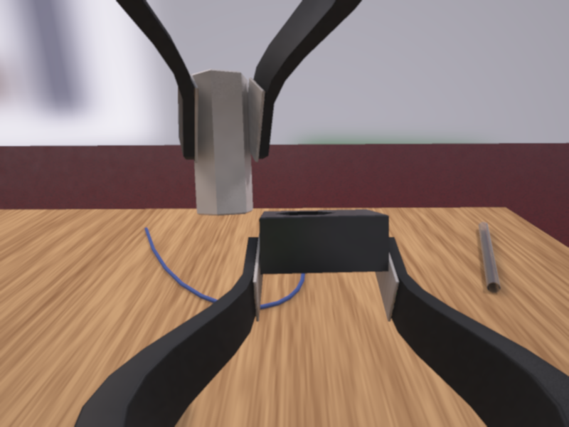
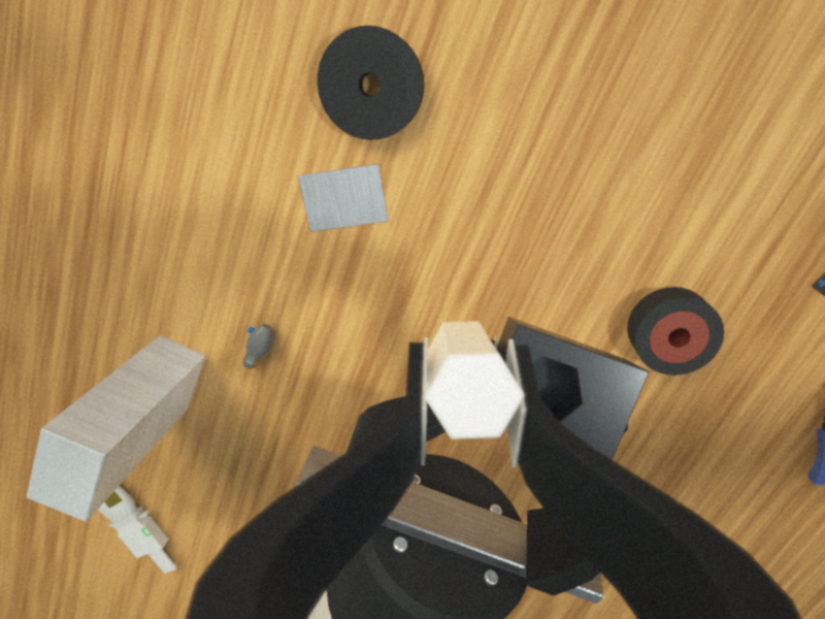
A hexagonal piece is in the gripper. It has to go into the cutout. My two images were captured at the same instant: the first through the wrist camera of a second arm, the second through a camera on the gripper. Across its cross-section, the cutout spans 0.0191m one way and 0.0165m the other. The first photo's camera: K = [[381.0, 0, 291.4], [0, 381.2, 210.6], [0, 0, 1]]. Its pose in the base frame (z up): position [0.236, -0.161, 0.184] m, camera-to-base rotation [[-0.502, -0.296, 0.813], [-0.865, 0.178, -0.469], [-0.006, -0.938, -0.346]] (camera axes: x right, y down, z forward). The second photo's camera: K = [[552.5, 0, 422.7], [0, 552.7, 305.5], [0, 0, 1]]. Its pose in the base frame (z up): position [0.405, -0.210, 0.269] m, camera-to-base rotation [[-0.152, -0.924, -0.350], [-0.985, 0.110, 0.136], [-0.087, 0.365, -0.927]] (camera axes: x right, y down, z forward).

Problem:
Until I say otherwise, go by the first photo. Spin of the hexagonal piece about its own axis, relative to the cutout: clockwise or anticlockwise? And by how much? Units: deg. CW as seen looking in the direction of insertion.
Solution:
22 deg anticlockwise
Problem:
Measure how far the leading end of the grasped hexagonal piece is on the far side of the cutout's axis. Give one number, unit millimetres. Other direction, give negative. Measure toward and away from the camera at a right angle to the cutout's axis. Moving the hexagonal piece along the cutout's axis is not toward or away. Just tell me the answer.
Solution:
3
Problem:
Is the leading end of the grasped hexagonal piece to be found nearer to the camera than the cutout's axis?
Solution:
No
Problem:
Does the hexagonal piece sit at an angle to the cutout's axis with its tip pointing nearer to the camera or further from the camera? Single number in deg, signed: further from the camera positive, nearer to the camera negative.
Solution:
1
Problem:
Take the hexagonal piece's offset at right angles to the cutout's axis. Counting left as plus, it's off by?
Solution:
25 mm
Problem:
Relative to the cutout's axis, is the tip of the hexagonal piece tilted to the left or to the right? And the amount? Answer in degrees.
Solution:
1 deg right
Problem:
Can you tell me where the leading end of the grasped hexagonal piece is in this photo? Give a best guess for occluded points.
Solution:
(225, 213)
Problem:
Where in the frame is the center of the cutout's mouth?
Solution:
(305, 213)
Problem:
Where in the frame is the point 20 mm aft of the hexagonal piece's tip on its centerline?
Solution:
(222, 149)
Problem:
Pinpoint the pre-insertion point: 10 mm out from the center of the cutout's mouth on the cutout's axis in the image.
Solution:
(304, 180)
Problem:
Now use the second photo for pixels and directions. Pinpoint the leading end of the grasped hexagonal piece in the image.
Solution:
(461, 351)
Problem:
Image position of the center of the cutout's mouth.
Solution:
(548, 391)
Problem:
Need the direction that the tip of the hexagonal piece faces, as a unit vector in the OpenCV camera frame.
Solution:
[0.01, -0.12, 0.99]
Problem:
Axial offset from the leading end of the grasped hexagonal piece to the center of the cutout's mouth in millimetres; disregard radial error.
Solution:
0 mm
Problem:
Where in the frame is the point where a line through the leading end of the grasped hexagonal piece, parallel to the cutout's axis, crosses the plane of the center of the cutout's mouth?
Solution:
(461, 351)
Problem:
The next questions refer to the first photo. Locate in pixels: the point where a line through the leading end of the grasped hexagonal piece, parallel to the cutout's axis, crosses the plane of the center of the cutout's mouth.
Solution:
(225, 214)
